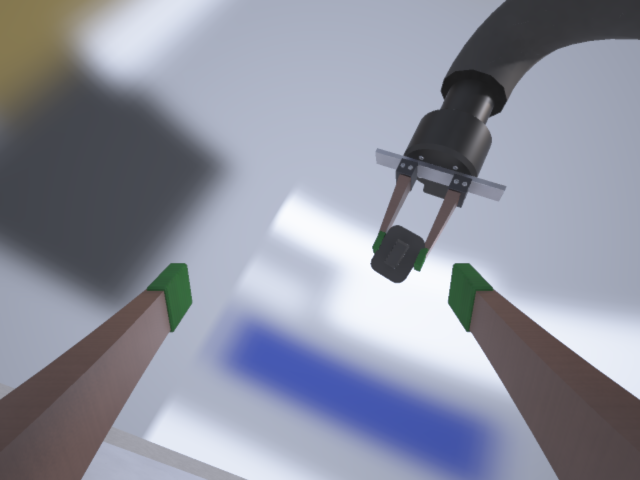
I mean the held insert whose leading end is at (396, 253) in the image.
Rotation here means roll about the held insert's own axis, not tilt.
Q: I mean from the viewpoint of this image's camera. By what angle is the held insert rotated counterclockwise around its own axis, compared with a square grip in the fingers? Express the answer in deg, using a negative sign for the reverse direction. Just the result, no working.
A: -9
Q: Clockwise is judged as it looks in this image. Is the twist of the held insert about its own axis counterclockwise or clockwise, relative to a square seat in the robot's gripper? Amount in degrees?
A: 9° clockwise
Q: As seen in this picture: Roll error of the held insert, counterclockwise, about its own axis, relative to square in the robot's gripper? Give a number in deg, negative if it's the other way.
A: -9
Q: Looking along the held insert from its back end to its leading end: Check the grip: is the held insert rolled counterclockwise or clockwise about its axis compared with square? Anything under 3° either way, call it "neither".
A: Counterclockwise
